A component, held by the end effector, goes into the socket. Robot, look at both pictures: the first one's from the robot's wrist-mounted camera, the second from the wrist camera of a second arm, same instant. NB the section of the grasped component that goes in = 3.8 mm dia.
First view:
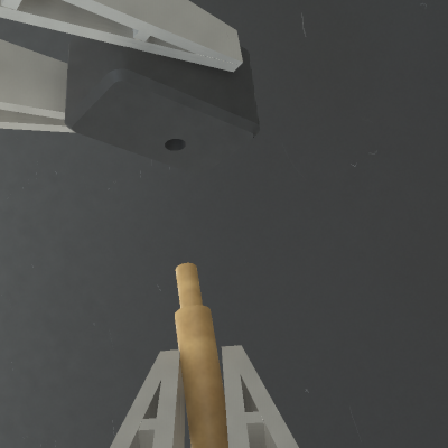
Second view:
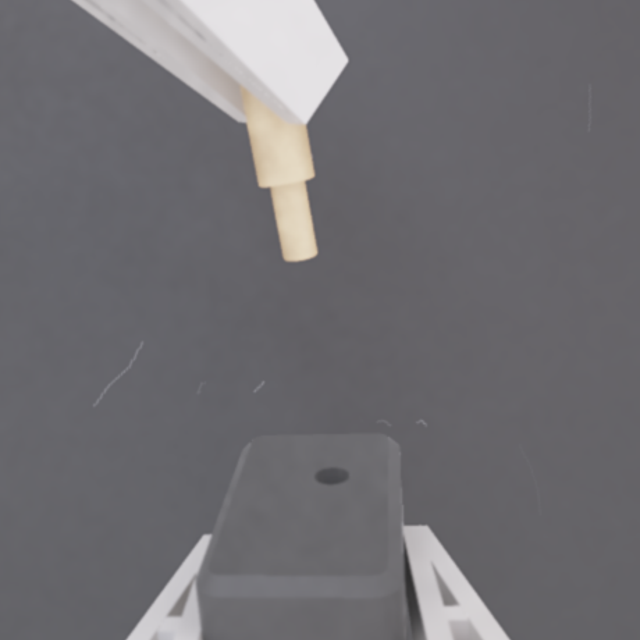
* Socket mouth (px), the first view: x=175, y=144
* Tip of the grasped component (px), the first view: x=186, y=268
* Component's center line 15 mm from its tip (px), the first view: x=197, y=350
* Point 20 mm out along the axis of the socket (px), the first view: x=180, y=234
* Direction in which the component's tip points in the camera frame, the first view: [-0.11, -0.77, 0.63]
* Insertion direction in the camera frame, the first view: [-0.04, -0.83, 0.56]
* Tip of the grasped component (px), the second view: x=300, y=256
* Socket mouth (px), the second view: x=332, y=475
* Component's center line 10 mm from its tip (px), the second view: x=284, y=167
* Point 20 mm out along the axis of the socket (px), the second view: x=321, y=318
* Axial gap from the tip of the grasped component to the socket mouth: 27.5 mm
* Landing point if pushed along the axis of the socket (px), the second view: x=316, y=478
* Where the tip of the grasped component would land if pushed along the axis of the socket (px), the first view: x=178, y=139
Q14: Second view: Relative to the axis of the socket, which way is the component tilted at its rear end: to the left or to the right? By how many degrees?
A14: 6° left
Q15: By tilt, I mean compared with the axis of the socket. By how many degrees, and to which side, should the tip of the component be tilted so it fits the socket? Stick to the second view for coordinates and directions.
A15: 6° to the left
